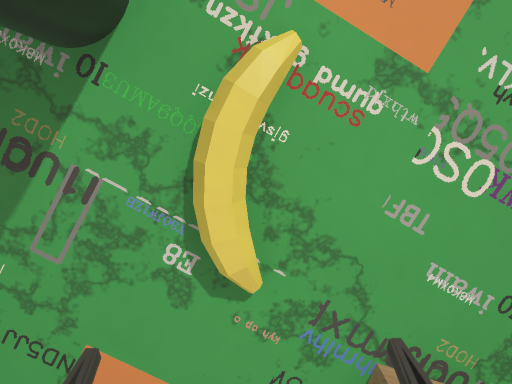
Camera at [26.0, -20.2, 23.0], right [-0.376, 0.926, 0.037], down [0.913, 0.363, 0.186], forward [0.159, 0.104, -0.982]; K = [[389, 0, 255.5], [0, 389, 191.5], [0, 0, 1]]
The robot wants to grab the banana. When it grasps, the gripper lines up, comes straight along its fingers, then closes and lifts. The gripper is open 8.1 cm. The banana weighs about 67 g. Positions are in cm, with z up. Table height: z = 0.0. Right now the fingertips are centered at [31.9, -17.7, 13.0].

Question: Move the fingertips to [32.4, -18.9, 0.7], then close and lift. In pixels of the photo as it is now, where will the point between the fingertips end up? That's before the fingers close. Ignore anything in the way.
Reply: [222, 227]

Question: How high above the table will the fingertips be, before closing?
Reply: 0.7 cm

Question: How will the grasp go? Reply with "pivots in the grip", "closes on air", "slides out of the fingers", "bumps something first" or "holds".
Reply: holds
